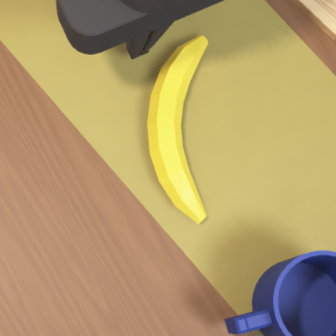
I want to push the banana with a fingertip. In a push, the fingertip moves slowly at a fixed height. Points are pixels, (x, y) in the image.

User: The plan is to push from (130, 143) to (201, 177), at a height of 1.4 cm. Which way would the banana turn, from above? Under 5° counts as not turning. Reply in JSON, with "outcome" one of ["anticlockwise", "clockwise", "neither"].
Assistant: {"outcome": "anticlockwise"}
